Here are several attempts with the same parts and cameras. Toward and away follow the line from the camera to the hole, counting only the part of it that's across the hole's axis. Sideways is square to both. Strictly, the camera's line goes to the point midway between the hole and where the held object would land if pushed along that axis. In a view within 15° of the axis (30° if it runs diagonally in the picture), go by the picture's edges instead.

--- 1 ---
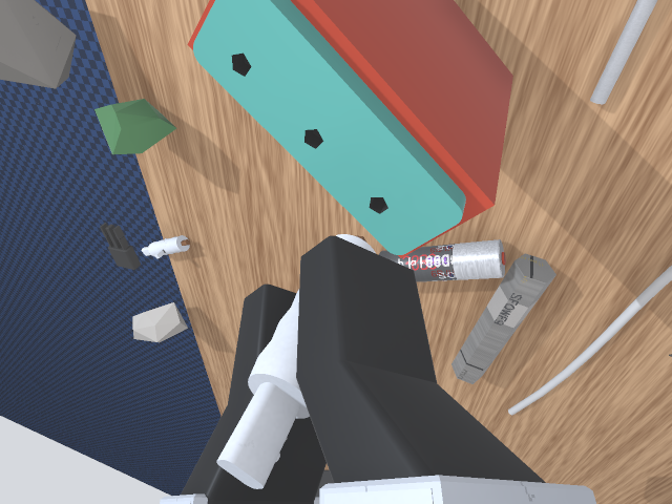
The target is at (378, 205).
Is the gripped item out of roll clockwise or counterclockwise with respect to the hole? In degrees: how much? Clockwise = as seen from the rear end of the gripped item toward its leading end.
0.0 degrees

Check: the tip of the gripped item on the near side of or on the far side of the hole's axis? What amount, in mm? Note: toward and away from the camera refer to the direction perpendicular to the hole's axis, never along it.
0 mm

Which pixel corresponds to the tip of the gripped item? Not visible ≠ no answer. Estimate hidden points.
(359, 242)

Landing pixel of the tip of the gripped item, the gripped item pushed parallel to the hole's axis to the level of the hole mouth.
(378, 205)

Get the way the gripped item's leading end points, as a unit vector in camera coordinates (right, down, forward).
[0.36, -0.62, 0.70]

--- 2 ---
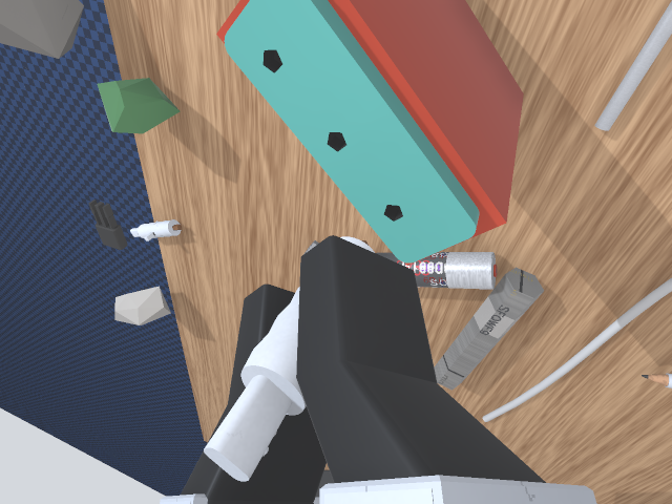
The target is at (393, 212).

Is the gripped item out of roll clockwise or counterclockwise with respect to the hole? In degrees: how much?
counterclockwise, 5.8 degrees

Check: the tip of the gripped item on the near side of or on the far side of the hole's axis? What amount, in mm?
0 mm

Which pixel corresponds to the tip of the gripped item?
(361, 246)

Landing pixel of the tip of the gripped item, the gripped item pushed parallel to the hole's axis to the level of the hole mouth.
(383, 207)

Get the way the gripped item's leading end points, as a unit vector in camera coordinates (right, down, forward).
[0.40, -0.57, 0.72]

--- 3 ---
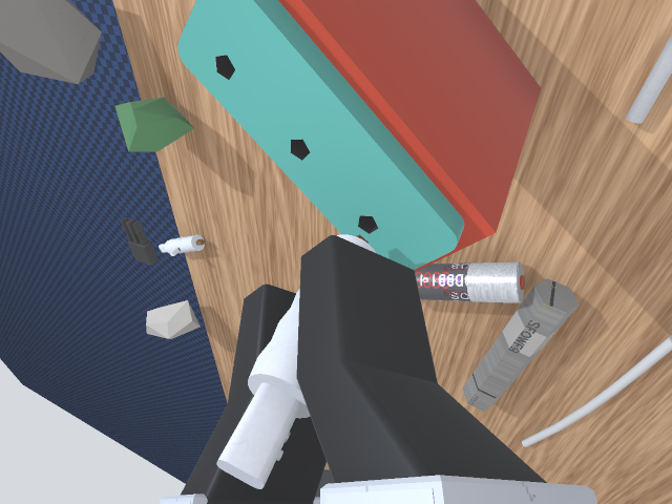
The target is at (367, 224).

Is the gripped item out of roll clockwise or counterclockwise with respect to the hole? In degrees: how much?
counterclockwise, 21.7 degrees

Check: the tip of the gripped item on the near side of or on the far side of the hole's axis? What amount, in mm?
far side, 1 mm

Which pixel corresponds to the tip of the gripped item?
(359, 242)

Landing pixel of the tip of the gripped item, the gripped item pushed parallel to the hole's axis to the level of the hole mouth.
(367, 229)

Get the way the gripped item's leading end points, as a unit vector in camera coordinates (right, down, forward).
[0.36, -0.62, 0.70]

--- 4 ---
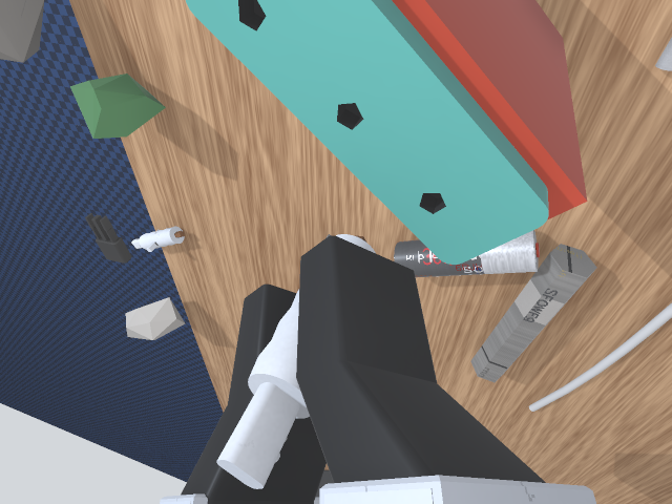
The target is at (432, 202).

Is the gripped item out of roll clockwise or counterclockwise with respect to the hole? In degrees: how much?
counterclockwise, 0.7 degrees

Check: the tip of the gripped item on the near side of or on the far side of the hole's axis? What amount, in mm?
far side, 17 mm

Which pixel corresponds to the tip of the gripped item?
(359, 242)

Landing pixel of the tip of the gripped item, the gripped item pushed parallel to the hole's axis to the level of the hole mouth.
(359, 241)

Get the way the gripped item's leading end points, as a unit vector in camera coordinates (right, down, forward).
[0.36, -0.62, 0.70]

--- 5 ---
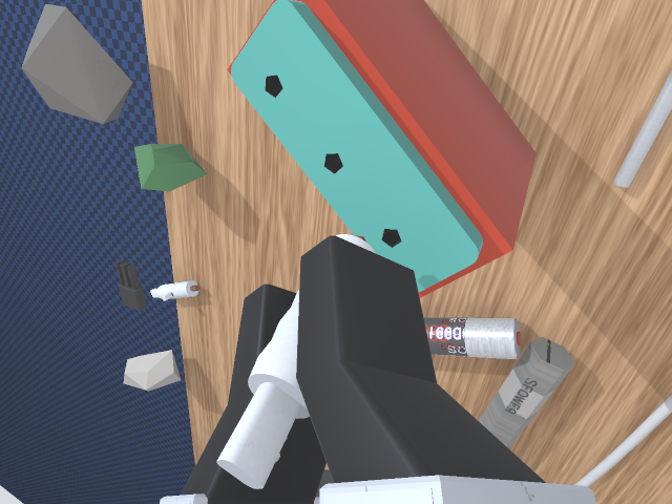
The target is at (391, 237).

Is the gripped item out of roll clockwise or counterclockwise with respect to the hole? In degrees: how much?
0.0 degrees

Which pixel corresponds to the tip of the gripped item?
(359, 242)

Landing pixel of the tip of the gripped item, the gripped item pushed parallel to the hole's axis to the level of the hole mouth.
(375, 225)

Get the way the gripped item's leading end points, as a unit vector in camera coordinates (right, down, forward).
[0.36, -0.62, 0.70]

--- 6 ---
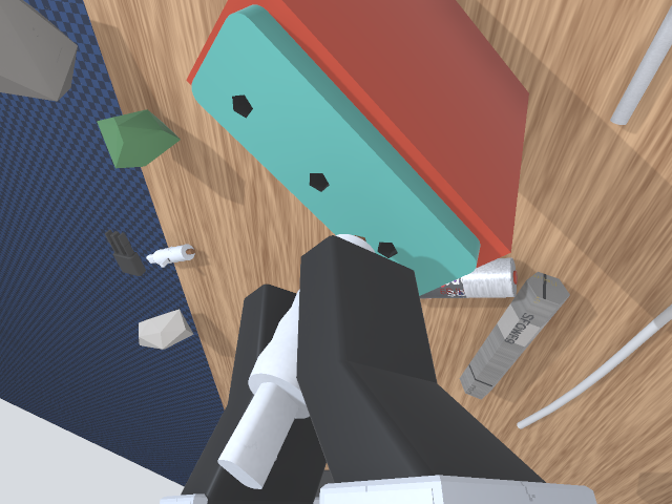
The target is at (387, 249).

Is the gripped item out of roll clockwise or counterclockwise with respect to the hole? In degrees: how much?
clockwise, 12.1 degrees

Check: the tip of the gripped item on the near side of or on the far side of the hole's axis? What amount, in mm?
near side, 3 mm

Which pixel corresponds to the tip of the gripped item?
(359, 242)

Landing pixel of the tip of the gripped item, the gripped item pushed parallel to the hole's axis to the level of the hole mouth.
(366, 228)

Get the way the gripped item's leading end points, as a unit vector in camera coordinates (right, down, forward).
[0.36, -0.62, 0.70]

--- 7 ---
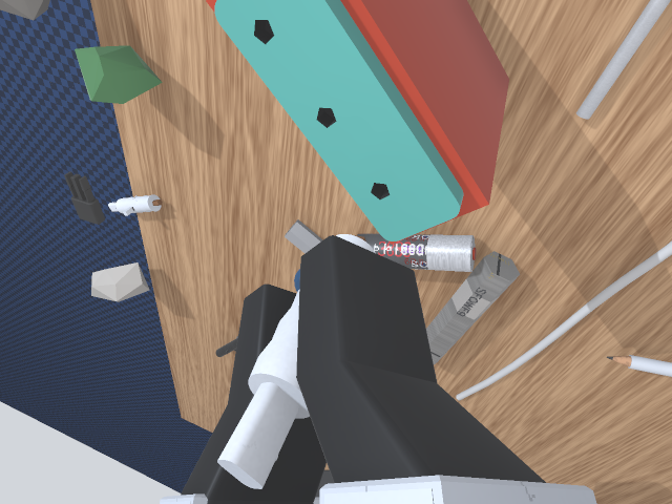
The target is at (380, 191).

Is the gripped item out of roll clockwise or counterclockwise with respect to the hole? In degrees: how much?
clockwise, 0.5 degrees

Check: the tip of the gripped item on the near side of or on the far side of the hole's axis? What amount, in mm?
far side, 1 mm

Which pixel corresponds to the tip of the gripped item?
(359, 242)

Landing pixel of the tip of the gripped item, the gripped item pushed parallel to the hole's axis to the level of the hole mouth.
(383, 195)

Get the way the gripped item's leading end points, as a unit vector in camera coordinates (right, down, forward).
[0.36, -0.62, 0.70]

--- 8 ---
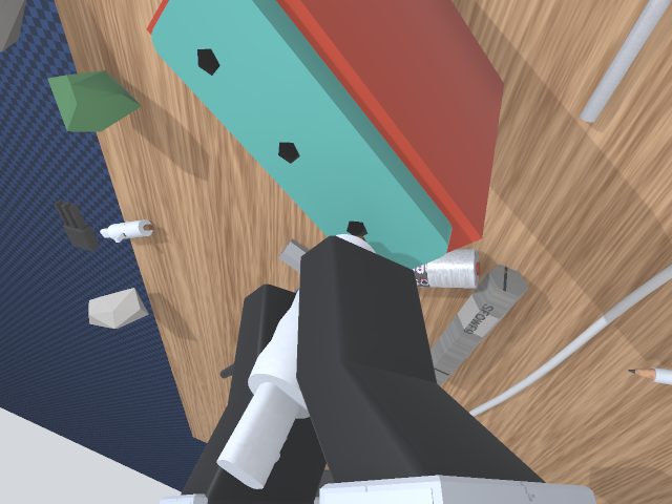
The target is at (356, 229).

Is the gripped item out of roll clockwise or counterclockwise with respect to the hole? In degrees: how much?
counterclockwise, 5.6 degrees

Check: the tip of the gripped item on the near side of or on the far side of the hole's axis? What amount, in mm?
far side, 1 mm

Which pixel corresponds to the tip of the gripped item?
(359, 242)

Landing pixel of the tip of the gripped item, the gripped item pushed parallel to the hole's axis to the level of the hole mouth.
(362, 235)

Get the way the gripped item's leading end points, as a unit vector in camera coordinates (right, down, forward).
[0.36, -0.62, 0.70]
